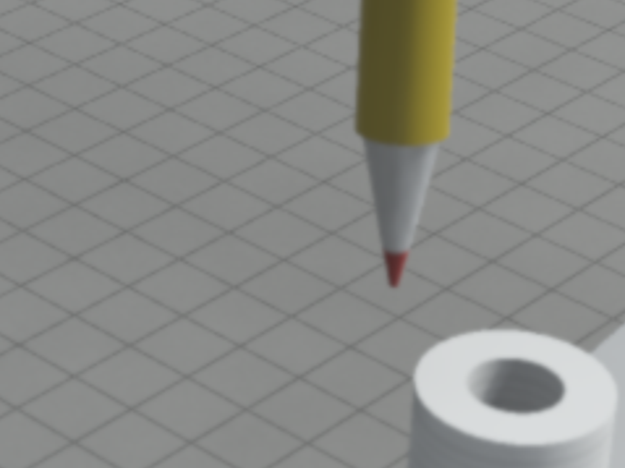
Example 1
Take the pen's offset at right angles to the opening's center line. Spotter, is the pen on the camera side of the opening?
Yes

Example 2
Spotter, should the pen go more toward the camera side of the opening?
No

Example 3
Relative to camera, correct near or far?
Far

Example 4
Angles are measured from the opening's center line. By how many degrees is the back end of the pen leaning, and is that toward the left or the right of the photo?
1.6°, toward the left.

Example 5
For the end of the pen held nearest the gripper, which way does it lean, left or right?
left

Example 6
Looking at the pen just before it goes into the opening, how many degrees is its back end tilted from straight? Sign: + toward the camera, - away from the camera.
-9.7°

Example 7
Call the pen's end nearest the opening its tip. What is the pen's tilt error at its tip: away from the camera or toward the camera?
The tip is off by 9.7° toward the camera.

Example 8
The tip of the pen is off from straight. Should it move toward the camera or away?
away

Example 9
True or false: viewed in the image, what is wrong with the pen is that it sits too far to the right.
False

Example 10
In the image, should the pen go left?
No

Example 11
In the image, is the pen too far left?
Yes
